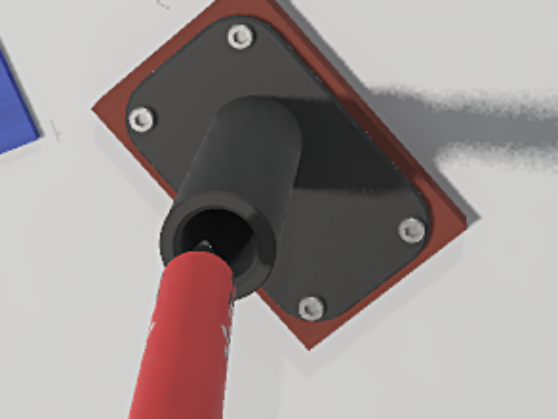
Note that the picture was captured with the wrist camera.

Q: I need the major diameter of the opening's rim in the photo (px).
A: 78 px
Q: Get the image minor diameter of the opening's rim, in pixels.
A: 72 px
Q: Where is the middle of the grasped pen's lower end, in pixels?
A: (204, 244)
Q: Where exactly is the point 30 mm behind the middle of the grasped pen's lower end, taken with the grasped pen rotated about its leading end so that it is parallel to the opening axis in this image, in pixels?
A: (163, 352)
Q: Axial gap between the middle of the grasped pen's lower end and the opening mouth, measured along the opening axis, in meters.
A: 0.004 m
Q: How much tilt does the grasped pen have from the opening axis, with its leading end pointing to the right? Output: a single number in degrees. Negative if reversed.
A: -5
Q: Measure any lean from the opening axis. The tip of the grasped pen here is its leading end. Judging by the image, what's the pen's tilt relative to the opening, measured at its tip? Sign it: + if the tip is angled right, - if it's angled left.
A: -5°
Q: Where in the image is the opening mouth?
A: (217, 248)
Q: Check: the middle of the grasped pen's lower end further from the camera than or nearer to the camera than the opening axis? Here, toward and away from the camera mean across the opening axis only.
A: nearer
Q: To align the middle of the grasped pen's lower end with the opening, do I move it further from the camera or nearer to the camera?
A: further
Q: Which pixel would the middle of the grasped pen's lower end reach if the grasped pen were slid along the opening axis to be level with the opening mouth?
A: (209, 231)
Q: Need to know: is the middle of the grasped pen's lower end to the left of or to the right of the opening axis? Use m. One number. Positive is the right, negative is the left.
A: -0.002
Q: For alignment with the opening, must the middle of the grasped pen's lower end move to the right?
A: yes
